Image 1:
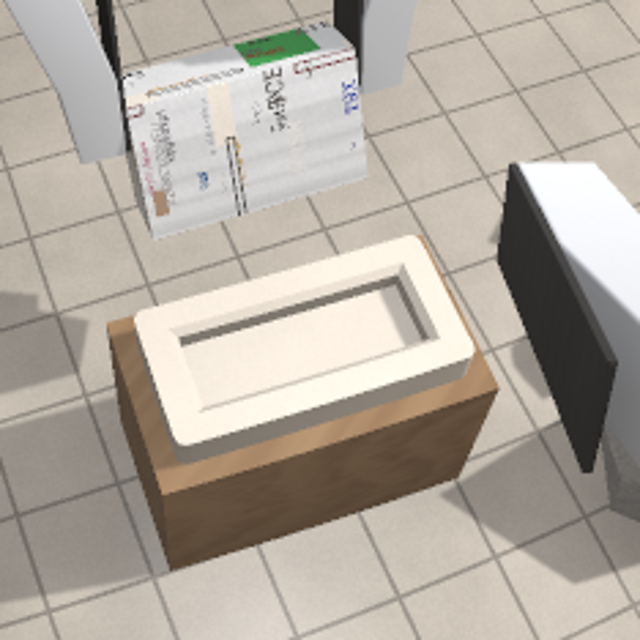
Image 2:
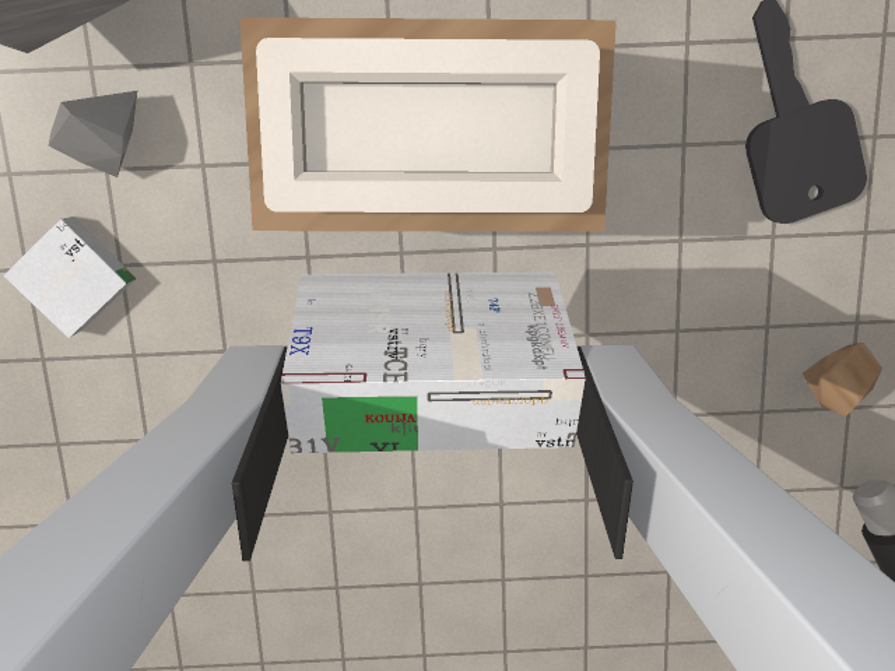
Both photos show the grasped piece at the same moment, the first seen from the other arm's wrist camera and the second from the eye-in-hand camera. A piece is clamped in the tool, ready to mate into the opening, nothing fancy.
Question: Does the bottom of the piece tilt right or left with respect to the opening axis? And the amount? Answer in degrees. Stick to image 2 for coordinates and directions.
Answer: Left, 2°

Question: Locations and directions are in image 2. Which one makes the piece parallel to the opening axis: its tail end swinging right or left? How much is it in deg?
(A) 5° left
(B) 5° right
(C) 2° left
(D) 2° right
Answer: C

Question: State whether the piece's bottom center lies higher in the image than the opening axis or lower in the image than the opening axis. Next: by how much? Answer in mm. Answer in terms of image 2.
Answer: Lower, 33 mm

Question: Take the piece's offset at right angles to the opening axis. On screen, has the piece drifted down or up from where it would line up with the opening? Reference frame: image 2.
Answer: Down

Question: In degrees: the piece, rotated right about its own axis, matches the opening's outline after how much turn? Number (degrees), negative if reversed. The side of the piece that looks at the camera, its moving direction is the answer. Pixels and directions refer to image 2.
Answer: 0

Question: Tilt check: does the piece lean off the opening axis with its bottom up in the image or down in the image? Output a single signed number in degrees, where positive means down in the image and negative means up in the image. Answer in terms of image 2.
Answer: -23

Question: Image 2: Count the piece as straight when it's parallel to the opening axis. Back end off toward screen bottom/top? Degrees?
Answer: Toward screen bottom, 23°
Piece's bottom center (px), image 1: (251, 191)
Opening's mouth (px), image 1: (305, 335)
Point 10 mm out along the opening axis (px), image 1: (308, 309)
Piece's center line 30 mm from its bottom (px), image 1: (231, 64)
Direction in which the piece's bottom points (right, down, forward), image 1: [0.14, 0.86, 0.49]
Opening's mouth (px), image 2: (428, 127)
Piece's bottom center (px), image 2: (429, 306)
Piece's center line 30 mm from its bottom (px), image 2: (434, 415)
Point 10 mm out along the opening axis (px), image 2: (428, 127)
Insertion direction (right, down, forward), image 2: [-0.02, -0.25, 0.97]
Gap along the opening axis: 6 mm
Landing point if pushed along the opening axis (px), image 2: (429, 300)
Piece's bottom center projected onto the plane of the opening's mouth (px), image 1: (250, 207)
